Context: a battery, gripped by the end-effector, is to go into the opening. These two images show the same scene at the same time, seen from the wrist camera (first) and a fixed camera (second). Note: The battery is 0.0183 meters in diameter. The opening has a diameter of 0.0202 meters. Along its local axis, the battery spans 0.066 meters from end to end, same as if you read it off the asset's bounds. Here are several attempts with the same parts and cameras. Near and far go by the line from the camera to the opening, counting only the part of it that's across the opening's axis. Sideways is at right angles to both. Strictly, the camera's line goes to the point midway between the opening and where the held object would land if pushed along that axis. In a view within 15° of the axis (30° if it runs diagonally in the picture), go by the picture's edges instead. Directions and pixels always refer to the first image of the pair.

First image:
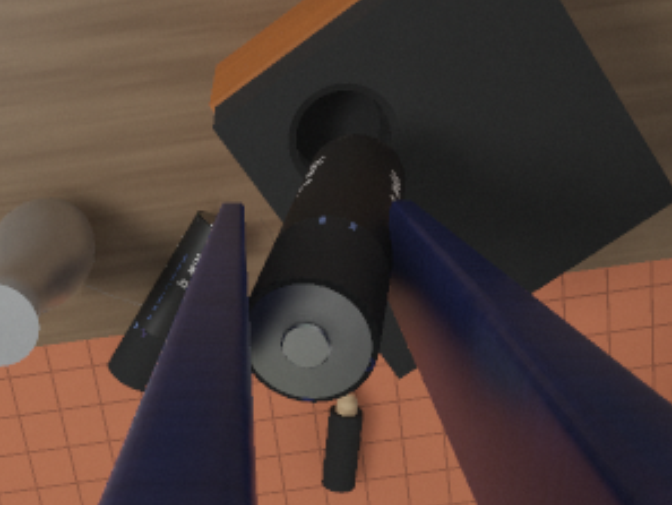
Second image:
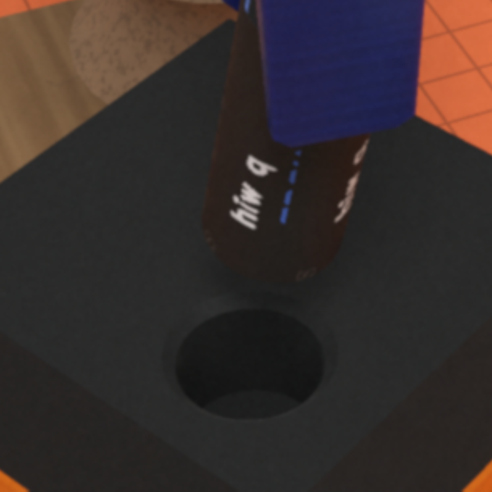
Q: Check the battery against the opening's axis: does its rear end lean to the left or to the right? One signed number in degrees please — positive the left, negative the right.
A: +12.2
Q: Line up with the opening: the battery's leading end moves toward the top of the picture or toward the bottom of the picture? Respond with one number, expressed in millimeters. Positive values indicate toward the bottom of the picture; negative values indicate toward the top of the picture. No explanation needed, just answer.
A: -4

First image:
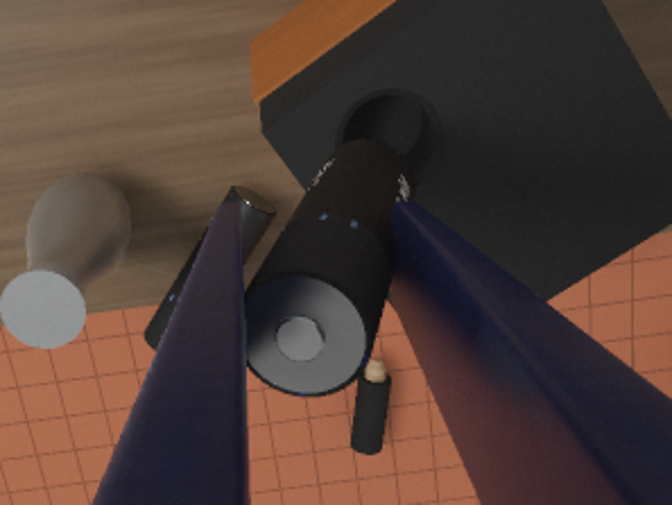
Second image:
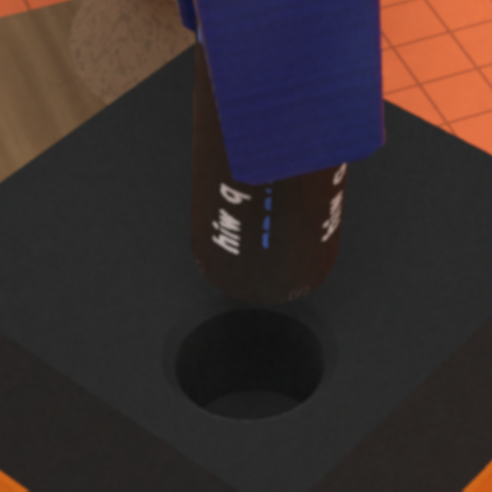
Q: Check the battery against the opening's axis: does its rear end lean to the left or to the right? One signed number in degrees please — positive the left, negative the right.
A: +12.8

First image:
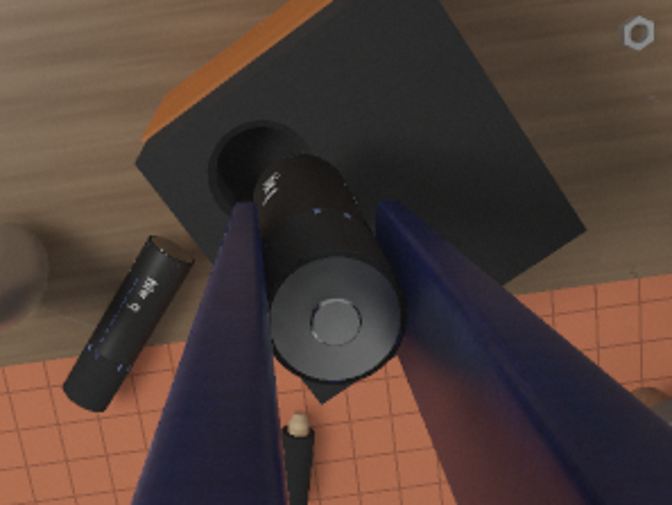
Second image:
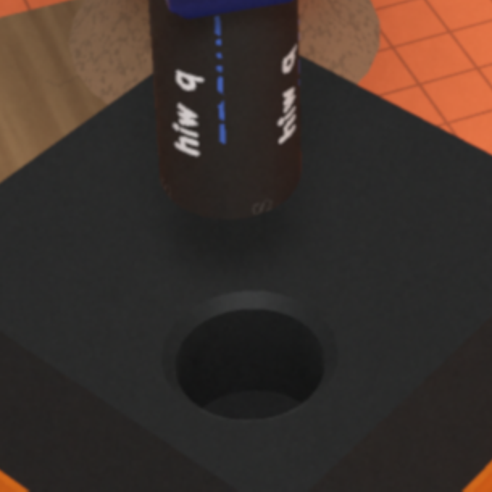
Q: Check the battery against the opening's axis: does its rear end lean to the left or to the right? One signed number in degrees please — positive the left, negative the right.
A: 0.0
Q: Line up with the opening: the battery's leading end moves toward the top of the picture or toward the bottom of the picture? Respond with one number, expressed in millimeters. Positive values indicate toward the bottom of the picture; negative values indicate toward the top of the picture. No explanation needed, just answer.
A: 0

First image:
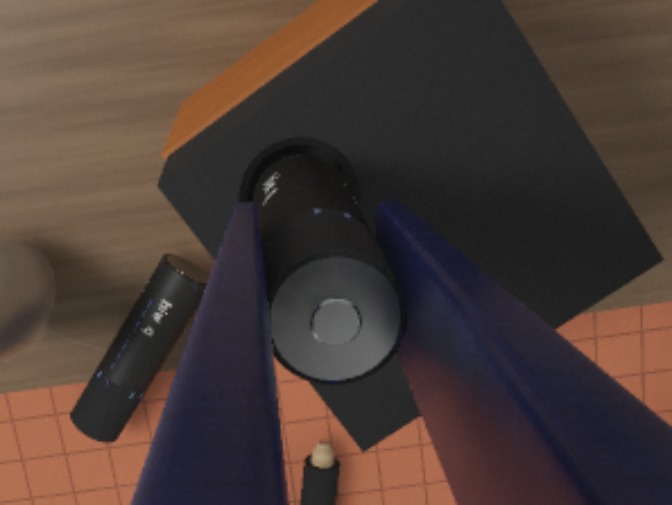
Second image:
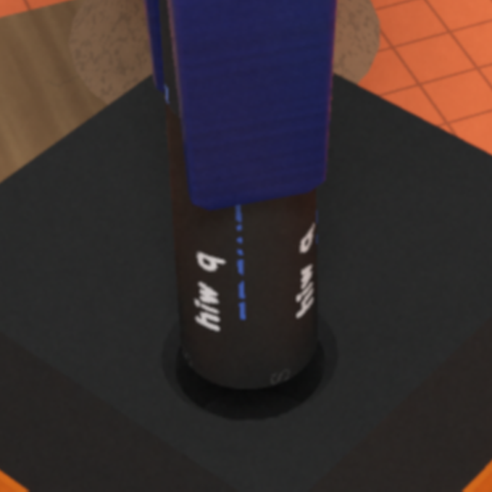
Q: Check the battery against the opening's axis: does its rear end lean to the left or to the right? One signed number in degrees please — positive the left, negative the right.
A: 0.0
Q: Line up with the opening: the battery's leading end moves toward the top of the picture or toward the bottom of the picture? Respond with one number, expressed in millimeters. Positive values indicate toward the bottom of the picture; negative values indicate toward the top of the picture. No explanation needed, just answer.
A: 0

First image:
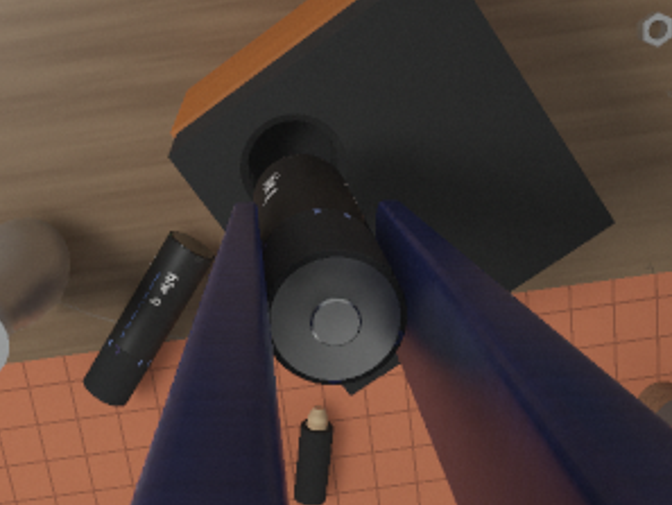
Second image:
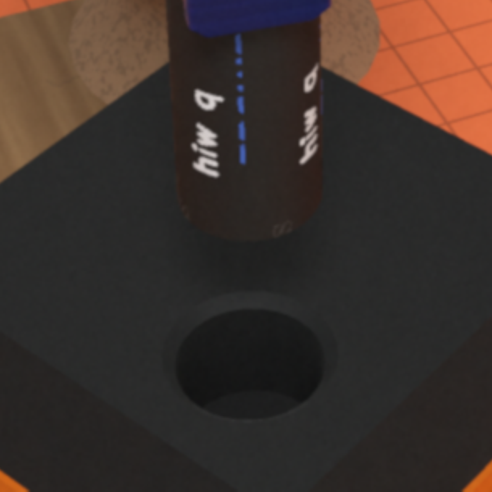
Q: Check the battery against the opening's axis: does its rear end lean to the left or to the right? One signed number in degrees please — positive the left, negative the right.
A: 0.0
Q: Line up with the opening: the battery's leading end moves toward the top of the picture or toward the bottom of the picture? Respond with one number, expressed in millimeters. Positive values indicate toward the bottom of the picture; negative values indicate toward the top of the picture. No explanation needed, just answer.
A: -1

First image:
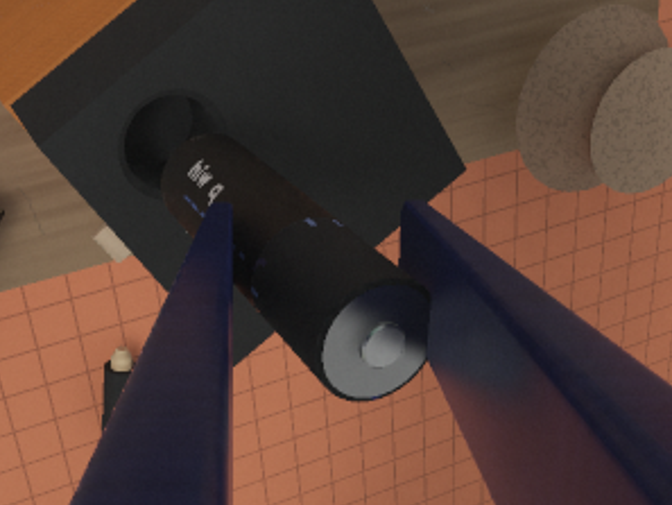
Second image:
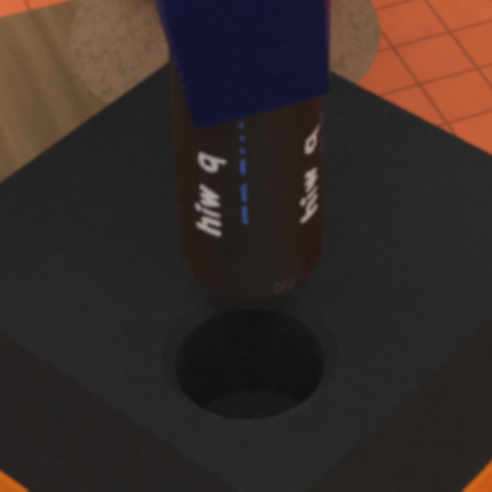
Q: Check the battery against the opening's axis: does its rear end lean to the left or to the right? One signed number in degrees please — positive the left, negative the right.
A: 0.0
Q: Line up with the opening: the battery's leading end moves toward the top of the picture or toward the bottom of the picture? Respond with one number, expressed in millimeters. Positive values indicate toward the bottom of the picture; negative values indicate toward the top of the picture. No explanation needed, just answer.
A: -1
